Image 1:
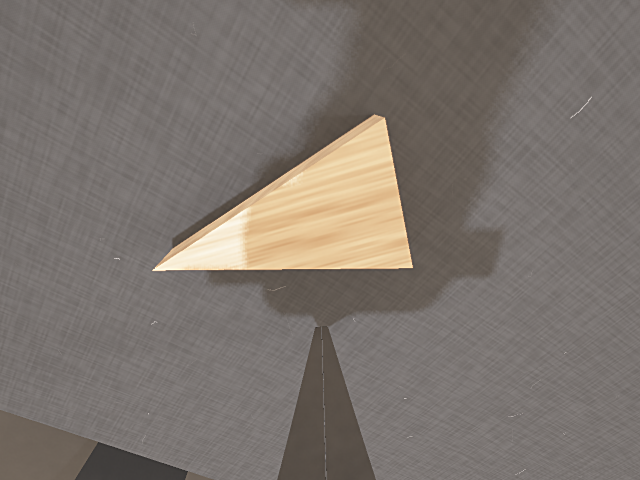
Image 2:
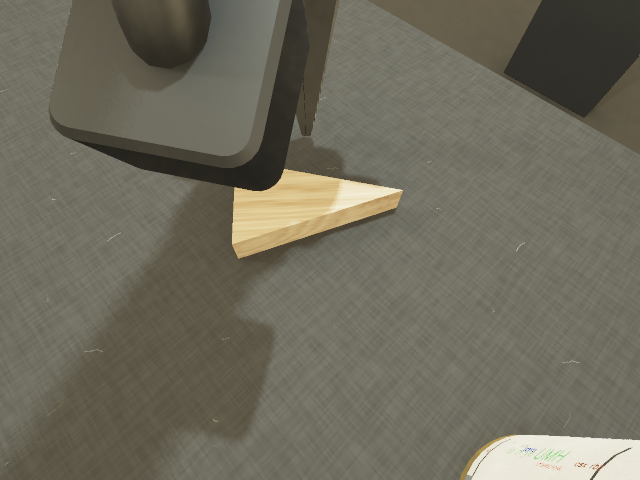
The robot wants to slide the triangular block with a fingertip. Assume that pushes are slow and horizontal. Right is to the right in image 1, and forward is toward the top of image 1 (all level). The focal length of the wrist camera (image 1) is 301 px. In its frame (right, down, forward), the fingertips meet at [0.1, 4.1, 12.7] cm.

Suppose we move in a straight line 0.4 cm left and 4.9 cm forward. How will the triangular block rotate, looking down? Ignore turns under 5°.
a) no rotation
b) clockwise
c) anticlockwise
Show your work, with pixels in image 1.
The push goes from [321, 336] to [312, 229].
In image 1, it goes mostly up.
The center of mass is at [312, 216].
The push's line passes through the center of mass.
Pushing up, through the center of mass, slides it with almost no turn.
Answer: a

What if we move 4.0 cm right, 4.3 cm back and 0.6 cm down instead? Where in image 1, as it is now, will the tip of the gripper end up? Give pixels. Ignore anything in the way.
[400, 391]
